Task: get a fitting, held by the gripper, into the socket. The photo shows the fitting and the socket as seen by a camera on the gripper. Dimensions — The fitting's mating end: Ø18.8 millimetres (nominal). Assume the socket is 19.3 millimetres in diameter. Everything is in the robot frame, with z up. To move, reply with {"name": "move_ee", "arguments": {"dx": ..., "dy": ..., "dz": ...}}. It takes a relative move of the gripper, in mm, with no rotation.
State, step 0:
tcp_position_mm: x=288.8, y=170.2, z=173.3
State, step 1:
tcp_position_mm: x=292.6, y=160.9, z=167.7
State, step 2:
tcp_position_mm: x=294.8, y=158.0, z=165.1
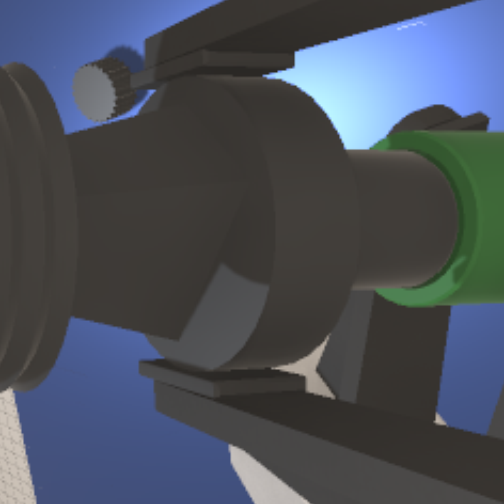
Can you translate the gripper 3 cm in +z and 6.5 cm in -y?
{"name": "move_ee", "arguments": {"dx": 0.0, "dy": -65.0, "dz": 30.0}}
